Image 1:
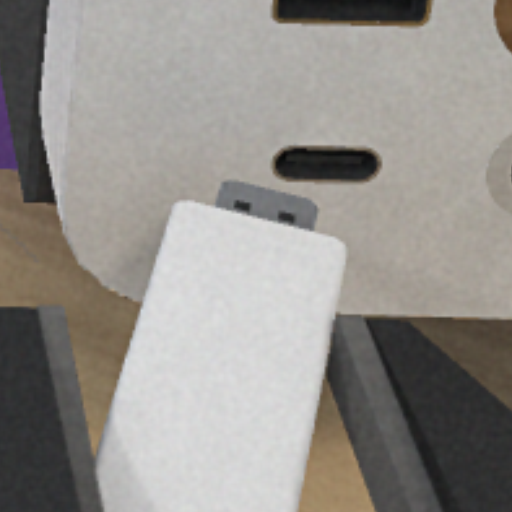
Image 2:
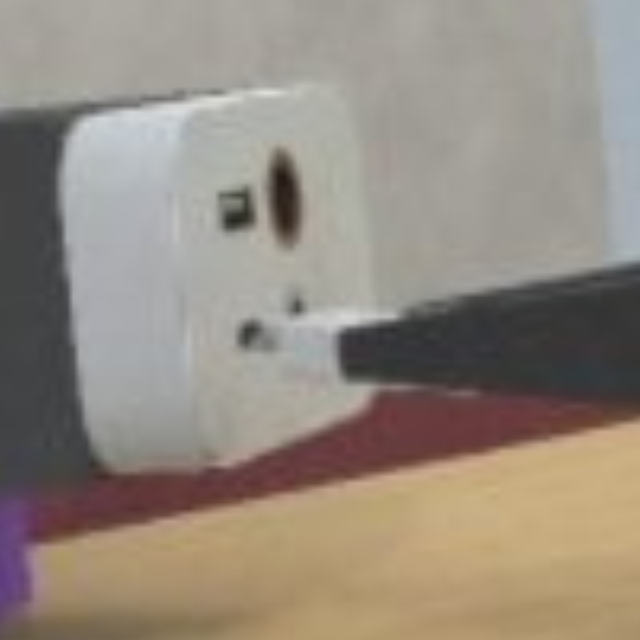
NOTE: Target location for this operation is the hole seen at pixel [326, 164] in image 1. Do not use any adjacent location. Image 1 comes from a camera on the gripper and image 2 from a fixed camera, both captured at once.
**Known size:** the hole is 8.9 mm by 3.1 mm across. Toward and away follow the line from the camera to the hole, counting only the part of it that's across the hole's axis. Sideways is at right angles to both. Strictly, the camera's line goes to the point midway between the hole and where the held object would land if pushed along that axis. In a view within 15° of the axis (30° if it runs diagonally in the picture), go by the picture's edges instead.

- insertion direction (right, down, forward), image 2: [-0.93, 0.10, 0.36]
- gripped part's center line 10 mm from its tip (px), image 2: [326, 344]
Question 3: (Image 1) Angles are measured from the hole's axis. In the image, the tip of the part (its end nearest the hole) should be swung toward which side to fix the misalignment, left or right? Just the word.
left
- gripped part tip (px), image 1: [268, 198]
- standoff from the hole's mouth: 0.0051 m
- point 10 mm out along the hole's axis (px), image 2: [318, 329]
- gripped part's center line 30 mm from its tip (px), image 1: [204, 452]
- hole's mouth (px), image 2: [249, 334]
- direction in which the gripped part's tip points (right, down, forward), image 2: [-0.75, 0.00, 0.67]
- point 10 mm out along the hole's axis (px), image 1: [355, 233]
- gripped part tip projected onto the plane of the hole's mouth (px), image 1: [256, 164]
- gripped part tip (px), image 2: [269, 339]
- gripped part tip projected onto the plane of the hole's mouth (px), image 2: [234, 341]
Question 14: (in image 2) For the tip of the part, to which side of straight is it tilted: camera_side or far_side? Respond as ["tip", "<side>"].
["tip", "far_side"]
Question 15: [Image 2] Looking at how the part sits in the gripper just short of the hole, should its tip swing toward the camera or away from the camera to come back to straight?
Its tip should swing 20° toward the camera.
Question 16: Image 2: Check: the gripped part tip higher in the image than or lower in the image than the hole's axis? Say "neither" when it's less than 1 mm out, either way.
neither
